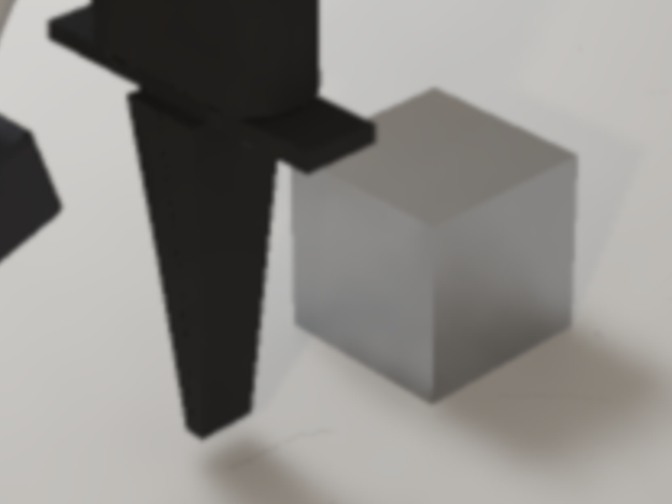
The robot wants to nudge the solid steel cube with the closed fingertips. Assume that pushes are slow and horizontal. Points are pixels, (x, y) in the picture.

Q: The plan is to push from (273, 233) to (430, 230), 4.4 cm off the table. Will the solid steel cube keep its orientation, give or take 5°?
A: No.
